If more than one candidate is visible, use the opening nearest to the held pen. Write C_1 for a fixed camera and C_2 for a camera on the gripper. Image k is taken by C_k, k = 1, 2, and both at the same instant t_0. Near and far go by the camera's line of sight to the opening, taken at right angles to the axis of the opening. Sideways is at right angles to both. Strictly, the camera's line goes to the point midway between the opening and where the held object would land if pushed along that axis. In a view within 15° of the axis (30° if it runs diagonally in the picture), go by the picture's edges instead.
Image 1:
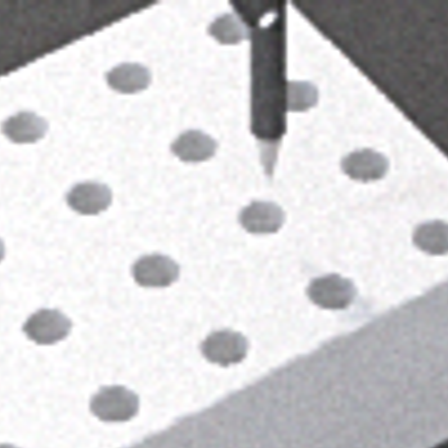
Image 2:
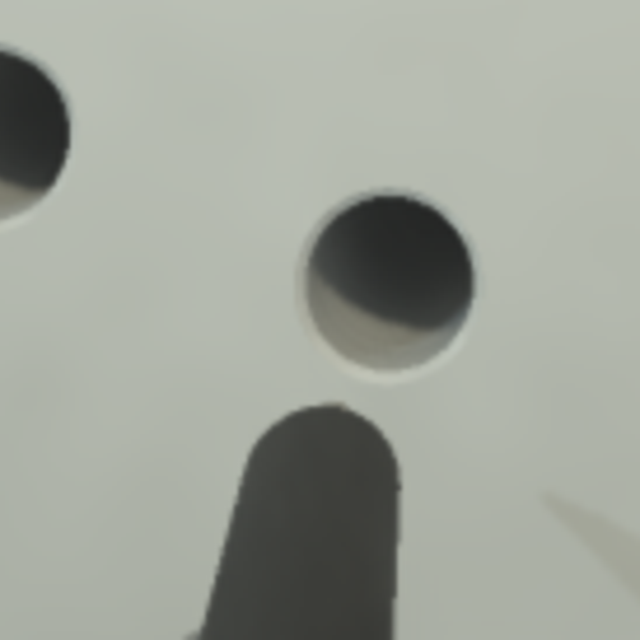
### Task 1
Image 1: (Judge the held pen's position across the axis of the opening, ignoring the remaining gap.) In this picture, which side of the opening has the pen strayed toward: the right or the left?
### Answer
It has strayed toward the right.
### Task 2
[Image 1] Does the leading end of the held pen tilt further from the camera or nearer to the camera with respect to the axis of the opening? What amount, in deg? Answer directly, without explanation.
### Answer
4 deg nearer
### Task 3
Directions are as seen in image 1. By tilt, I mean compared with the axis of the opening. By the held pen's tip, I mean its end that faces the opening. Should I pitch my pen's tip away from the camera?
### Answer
Yes.
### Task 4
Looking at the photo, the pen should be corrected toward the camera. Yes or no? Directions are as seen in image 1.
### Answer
No
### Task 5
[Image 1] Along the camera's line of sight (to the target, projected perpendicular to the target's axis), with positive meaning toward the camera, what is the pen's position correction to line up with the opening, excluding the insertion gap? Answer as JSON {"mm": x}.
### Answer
{"mm": -4}
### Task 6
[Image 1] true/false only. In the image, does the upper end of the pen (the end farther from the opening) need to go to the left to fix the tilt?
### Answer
true
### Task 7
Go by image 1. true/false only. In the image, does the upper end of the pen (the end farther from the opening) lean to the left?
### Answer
false
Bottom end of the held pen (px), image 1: [268, 187]
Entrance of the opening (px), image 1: [262, 215]
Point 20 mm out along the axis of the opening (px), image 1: [256, 151]
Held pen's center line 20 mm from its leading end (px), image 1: [268, 116]
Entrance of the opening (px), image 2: [388, 285]
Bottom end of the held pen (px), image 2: [333, 403]
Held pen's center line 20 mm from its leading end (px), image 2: [317, 509]
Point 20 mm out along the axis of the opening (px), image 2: [348, 364]
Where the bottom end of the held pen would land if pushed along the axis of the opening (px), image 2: [360, 349]
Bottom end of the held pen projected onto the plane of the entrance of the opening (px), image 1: [271, 227]
